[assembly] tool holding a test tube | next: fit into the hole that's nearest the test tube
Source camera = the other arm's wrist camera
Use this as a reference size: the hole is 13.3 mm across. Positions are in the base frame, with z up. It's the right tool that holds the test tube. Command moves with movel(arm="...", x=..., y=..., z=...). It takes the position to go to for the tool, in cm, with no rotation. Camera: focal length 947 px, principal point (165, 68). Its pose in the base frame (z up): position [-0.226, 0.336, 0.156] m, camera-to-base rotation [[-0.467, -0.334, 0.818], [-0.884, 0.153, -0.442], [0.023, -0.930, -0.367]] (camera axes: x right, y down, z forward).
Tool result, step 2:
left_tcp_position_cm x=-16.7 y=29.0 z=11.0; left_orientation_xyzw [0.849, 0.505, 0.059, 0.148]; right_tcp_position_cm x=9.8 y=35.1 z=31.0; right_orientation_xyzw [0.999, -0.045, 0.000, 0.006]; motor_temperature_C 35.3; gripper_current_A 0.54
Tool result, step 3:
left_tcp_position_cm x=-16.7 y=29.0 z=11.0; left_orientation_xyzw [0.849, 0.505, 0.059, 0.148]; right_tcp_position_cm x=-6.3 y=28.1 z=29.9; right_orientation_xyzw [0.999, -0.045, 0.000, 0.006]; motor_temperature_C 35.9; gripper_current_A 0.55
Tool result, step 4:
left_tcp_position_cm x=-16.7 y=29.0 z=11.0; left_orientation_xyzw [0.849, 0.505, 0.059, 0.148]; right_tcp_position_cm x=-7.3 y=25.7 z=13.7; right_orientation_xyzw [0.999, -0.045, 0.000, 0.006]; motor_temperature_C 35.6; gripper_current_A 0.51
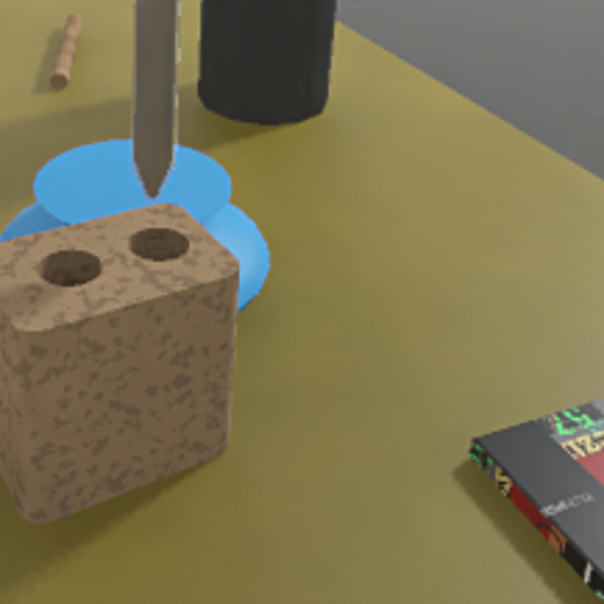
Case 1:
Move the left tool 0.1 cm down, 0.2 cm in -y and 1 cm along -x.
movel(arm="left", x=-17.7, y=28.8, z=10.9)
